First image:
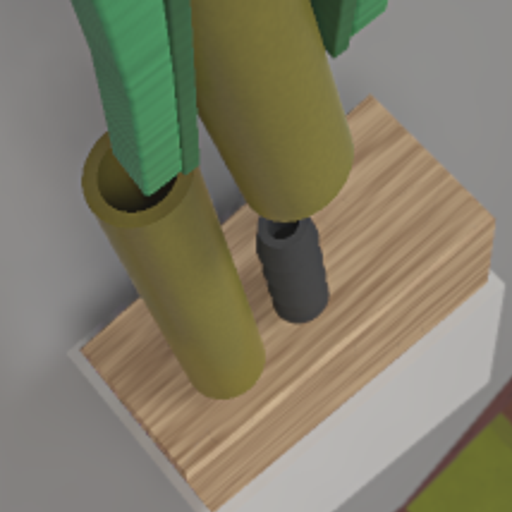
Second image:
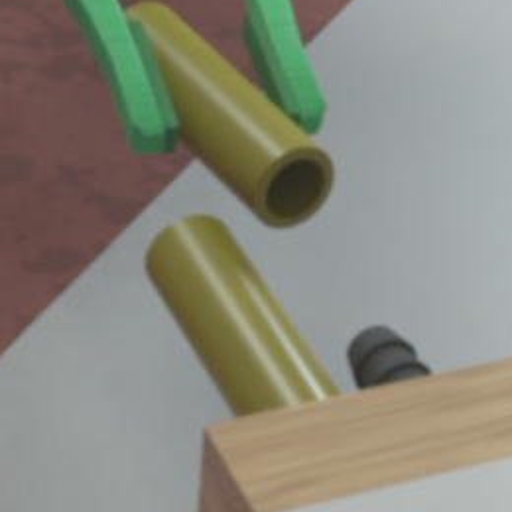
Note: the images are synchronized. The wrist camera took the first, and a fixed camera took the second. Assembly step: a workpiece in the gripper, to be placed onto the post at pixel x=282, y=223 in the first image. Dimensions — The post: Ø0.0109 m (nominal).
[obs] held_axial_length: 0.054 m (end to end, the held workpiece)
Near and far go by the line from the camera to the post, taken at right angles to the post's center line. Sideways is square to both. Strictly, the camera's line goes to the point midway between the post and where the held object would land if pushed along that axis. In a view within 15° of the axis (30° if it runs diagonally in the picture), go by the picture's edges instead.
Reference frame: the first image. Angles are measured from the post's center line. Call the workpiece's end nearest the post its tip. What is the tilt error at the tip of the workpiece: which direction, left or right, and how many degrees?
Right, 7°
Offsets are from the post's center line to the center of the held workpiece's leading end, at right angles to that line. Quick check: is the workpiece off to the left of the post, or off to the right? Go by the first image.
It's off to the right.
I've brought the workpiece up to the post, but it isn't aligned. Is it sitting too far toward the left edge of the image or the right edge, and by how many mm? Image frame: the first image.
The right edge, 3.7 mm
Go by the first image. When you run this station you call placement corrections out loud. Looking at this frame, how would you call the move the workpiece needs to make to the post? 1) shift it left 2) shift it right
1
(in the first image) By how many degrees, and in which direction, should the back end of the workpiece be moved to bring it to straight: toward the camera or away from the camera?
2°, away from the camera
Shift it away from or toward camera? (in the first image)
Away
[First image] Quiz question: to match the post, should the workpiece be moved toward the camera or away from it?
Away from it
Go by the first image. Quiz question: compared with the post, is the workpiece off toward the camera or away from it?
Toward it
